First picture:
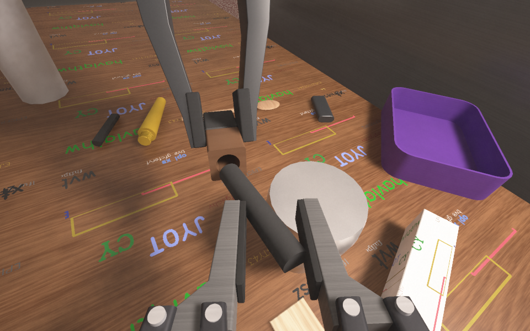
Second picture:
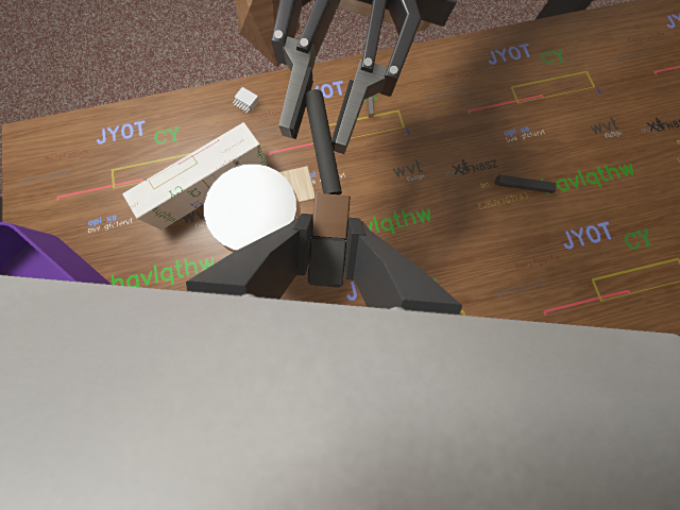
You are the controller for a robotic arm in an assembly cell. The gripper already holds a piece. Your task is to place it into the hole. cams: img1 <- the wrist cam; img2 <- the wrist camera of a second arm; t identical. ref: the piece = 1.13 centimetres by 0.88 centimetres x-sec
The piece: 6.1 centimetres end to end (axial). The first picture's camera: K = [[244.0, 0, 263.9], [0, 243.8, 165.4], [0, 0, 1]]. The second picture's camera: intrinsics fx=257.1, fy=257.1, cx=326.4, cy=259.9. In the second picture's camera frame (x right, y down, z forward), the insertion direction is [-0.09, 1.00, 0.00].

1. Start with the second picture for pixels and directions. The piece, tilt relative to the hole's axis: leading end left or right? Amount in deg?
right, 16°
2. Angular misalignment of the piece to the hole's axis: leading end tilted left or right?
right
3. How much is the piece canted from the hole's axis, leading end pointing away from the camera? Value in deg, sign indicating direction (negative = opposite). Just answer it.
-1
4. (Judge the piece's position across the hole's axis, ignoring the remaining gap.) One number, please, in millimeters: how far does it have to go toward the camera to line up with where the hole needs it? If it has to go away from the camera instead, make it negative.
+3 mm
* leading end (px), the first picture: (229, 172)
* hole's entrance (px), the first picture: (228, 164)
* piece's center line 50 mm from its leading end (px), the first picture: (280, 241)
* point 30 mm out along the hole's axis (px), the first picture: (237, 202)
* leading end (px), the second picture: (332, 194)
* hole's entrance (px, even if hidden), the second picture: (332, 198)
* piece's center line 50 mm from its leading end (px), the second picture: (317, 113)
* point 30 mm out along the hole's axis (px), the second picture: (336, 147)
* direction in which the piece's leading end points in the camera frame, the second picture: [0.19, 0.98, -0.01]
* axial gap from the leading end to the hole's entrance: 3 mm
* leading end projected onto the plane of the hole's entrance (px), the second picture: (332, 200)
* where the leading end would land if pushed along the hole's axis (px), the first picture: (228, 169)
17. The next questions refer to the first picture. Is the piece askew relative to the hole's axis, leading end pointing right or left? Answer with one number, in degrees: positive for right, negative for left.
-16
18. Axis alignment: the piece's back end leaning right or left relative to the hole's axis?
right
